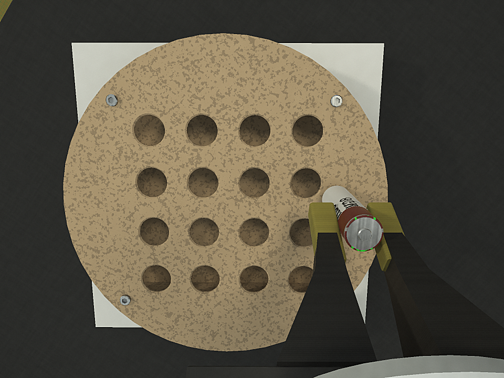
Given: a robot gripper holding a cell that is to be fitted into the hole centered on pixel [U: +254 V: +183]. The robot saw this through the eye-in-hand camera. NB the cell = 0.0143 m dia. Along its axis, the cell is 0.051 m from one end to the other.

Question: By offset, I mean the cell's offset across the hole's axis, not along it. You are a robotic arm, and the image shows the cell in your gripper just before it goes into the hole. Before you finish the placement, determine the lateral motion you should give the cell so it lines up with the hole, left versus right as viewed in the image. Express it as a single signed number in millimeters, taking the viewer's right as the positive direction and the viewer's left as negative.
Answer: -41.5 mm
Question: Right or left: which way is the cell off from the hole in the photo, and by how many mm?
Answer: Right, 41.5 mm
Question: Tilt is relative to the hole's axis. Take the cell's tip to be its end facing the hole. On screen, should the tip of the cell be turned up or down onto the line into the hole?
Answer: down
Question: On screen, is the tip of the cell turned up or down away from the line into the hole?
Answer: up
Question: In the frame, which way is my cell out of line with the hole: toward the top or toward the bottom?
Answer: bottom
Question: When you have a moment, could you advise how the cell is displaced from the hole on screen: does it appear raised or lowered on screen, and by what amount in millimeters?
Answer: Lowered, 7.9 mm
